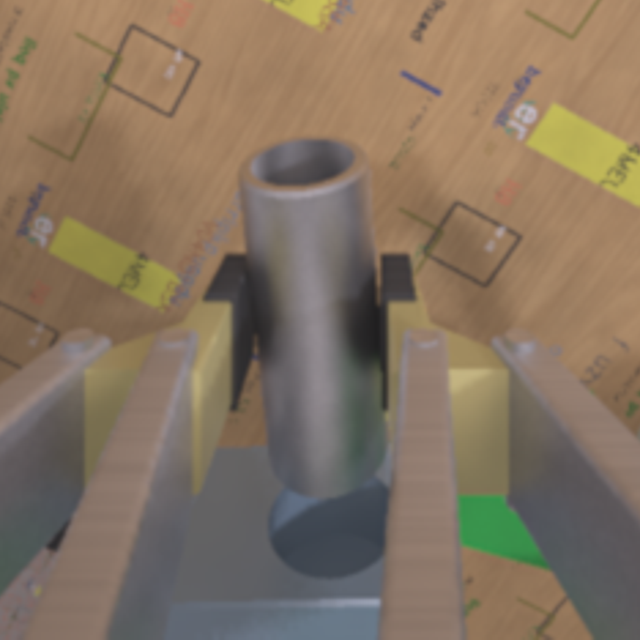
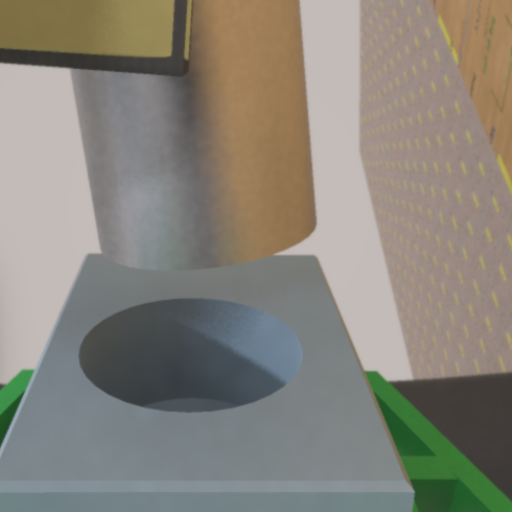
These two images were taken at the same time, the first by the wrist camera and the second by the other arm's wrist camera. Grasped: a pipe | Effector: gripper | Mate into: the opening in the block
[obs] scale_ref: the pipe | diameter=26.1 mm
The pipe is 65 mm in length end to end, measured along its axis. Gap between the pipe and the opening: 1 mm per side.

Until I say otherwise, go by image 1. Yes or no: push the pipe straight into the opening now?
No. Tilt the pipe's rear end 3 deg right and 7 deg away from the camera, pivoting on its tip. Move the pipe 2.0 mm toward the camera. Then push it straight in.
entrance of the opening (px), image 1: [333, 516]
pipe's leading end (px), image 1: [328, 441]
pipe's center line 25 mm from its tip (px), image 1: [319, 340]
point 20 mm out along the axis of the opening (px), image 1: [331, 427]
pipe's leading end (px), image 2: [208, 230]
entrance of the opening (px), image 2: [191, 346]
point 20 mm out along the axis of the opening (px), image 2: [192, 195]
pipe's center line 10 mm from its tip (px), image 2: [198, 149]
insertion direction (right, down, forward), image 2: [-0.02, 0.95, 0.31]
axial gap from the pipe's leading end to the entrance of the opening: 15.4 mm
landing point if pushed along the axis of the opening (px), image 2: [206, 343]
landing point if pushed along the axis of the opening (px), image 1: [330, 508]
